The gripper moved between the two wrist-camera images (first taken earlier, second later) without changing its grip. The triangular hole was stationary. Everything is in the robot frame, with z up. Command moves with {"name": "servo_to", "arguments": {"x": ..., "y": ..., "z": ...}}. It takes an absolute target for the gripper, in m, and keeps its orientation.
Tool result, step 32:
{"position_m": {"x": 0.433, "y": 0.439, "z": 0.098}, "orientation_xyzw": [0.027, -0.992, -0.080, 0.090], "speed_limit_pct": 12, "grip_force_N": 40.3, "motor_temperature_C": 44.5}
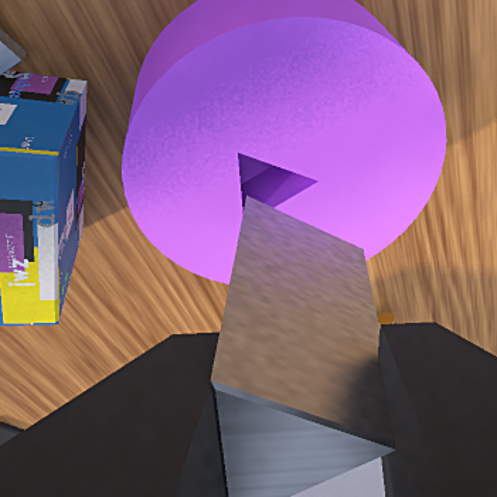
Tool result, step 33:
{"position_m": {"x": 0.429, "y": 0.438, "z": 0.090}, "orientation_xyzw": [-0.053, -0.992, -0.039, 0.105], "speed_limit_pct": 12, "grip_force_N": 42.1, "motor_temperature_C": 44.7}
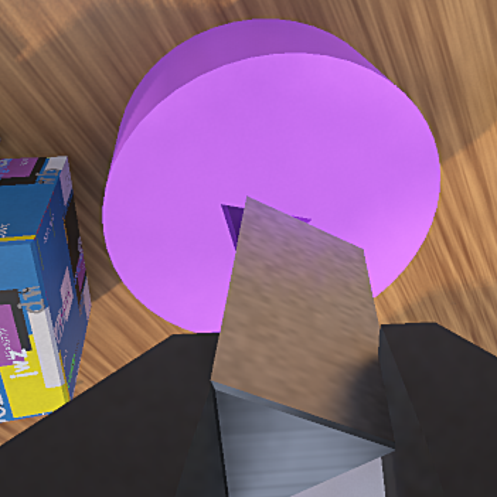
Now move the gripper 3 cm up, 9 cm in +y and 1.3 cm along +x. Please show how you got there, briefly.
Now at {"x": 0.429, "y": 0.438, "z": 0.090}
Move by {"x": 0.013, "y": 0.090, "z": 0.030}
x: 0.429 + 0.013 = 0.442
y: 0.438 + 0.090 = 0.528
z: 0.090 + 0.030 = 0.120
So: {"name": "servo_to", "arguments": {"x": 0.442, "y": 0.528, "z": 0.120}}
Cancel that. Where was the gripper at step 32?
{"x": 0.433, "y": 0.439, "z": 0.098}
